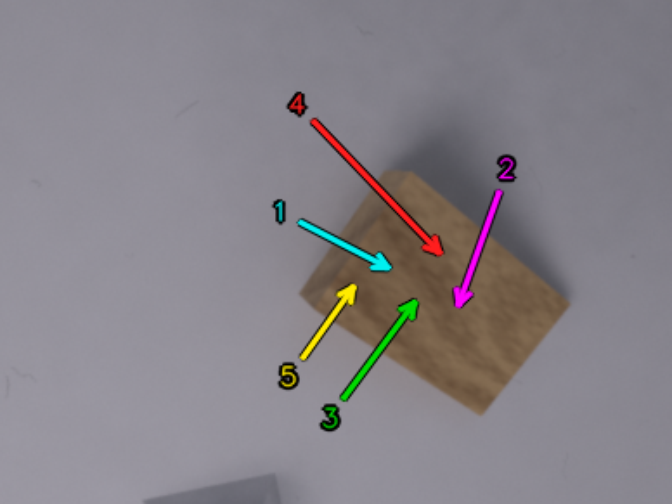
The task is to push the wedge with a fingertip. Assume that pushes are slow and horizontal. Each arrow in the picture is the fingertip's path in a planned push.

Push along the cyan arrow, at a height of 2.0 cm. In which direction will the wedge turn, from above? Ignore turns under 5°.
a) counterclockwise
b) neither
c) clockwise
b
